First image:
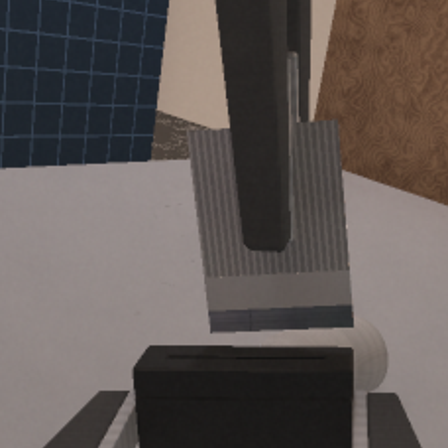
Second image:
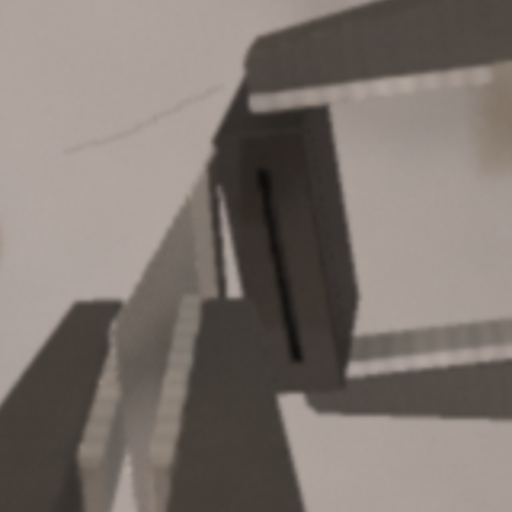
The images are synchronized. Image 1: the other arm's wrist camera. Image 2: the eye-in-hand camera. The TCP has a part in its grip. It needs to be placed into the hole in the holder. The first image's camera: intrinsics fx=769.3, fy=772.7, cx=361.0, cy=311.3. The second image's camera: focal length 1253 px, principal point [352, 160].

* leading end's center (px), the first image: [281, 329]
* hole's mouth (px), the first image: [246, 356]
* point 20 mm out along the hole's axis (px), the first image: [242, 241]
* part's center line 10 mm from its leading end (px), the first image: [276, 273]
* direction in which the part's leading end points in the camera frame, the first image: [0.07, 0.97, 0.22]
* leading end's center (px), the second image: [221, 244]
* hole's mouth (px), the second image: [280, 269]
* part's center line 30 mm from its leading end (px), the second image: [142, 407]
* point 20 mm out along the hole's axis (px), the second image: [254, 357]
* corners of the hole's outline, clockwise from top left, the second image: [256, 171], [267, 170], [302, 362], [292, 363]
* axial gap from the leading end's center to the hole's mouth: 2.8 mm
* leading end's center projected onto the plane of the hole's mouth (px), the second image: [226, 234]
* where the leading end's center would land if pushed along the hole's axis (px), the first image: [281, 344]

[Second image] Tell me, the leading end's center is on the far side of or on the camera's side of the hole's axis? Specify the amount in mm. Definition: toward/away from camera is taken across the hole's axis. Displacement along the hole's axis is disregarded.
camera's side, 2.2 mm

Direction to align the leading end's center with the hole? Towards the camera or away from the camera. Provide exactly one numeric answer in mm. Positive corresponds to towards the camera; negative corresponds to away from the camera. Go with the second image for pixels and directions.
-2.2

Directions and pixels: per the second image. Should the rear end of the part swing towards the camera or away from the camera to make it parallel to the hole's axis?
towards

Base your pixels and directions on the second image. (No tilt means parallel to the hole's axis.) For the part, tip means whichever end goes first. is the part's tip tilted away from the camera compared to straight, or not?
no

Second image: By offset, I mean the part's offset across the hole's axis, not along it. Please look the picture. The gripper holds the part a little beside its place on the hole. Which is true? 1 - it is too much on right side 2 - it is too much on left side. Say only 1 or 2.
2

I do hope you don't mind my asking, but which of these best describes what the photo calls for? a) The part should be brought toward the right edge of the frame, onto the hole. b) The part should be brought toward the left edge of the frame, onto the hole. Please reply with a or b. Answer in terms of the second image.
a

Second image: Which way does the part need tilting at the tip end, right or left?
Left

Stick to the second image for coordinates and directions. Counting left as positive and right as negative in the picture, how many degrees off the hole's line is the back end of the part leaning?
3°

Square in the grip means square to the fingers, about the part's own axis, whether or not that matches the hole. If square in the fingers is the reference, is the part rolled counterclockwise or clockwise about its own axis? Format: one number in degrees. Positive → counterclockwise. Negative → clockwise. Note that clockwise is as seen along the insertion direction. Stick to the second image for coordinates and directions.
1

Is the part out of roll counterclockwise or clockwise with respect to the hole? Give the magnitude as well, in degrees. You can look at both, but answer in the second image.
clockwise, 8 deg

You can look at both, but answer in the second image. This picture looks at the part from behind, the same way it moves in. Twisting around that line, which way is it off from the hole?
Clockwise.
